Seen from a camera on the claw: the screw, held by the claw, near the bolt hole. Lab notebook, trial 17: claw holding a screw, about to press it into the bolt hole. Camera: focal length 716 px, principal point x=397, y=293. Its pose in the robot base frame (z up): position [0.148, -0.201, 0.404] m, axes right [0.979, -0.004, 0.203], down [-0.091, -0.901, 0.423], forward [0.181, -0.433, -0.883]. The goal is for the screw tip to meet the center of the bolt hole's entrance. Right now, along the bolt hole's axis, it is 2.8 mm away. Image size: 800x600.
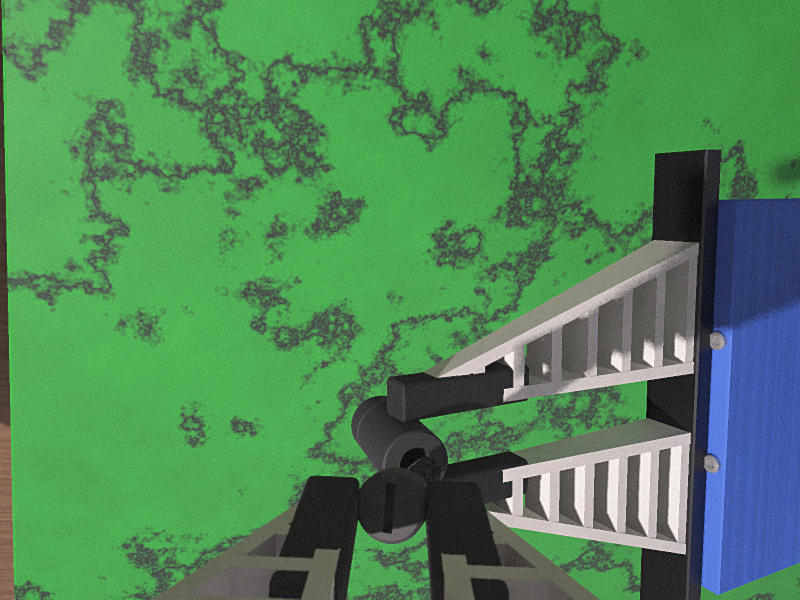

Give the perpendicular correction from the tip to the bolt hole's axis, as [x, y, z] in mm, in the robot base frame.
[-1.6, 0.7, -0.1]
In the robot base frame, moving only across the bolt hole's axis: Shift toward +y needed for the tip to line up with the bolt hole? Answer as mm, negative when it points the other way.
0.7
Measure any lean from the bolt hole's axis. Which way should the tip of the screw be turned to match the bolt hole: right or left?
Left
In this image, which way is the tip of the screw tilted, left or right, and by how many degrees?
Right, 28 degrees
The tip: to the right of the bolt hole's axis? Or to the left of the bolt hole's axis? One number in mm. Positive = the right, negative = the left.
1.7
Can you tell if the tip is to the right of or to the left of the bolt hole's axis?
Right
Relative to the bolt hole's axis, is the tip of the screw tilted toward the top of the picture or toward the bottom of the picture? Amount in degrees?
Down, 11°
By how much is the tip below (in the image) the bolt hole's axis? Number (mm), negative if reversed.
0.6
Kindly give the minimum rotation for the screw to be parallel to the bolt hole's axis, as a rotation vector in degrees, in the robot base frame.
[13, 26, -10]
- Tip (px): x=428, y=470
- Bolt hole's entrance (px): x=416, y=464
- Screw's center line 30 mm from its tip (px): x=397, y=500
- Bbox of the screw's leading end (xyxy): [414, 456, 441, 484]
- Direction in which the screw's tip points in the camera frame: [0.21, 0.07, 0.97]
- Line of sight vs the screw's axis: 14°
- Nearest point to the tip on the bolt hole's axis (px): x=420, y=468
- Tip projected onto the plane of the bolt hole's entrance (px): x=423, y=466
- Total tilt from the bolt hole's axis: 31°
